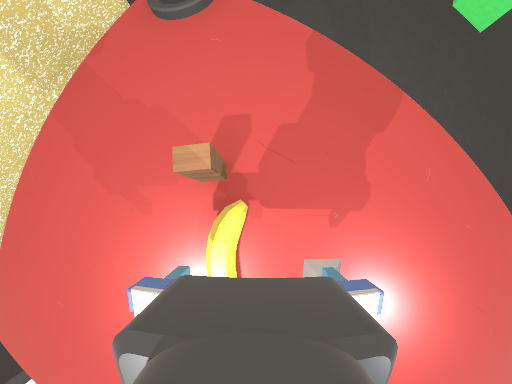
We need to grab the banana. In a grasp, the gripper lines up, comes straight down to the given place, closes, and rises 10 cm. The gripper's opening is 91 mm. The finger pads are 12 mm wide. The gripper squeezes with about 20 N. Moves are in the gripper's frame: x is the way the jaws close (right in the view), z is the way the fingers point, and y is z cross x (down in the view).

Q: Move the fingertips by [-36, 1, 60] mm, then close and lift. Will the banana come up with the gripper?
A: Yes.
